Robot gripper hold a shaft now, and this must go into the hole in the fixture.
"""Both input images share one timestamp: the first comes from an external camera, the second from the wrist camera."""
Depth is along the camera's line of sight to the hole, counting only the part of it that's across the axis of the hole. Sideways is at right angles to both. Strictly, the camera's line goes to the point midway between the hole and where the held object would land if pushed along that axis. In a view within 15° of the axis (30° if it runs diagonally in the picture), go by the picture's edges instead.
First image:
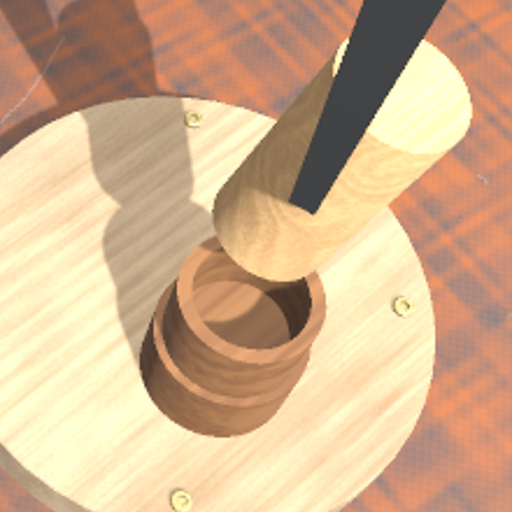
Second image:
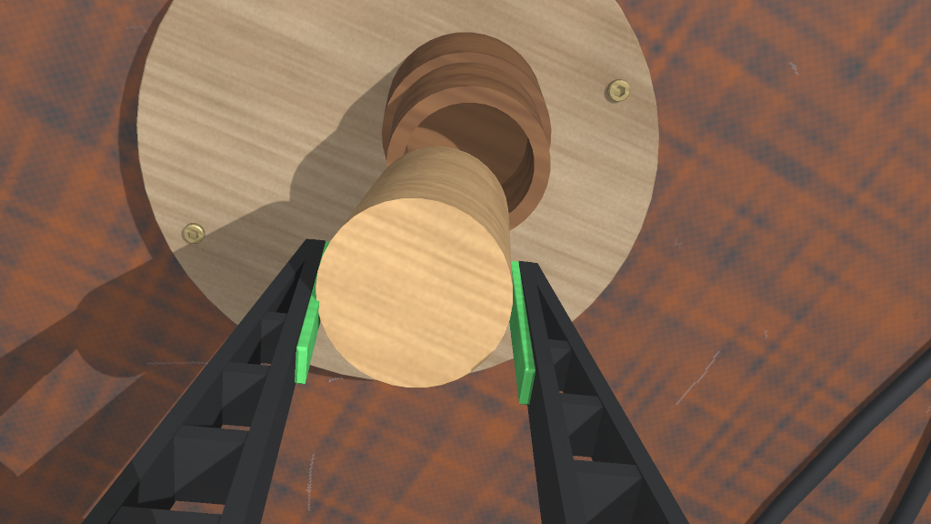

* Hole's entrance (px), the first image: (251, 295)
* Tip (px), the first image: (270, 225)
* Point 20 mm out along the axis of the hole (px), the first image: (275, 249)
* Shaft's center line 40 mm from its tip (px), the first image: (374, 118)
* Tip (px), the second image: (438, 216)
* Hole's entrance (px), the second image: (468, 166)
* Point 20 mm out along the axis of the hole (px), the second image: (471, 206)
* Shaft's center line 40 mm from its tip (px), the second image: (420, 276)
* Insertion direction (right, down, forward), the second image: [-0.03, -0.44, 0.90]
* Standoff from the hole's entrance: 18.3 mm
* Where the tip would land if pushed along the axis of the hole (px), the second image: (438, 180)
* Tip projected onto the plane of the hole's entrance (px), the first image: (248, 268)
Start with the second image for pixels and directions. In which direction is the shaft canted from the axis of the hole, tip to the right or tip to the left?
Right
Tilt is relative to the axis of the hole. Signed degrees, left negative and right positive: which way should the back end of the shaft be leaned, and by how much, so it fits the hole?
+3°
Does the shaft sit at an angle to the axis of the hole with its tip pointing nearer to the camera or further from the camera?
Further
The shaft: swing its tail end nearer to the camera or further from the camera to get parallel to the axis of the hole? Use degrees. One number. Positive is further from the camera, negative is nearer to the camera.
11
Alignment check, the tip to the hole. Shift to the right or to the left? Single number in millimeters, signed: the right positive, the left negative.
5.8
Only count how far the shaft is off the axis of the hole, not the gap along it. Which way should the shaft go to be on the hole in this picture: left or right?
right
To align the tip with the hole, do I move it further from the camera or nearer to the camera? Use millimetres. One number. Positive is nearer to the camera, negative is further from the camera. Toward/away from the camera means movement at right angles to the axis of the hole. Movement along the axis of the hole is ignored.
2.6
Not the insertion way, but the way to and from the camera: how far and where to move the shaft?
2.6 mm closer to the camera
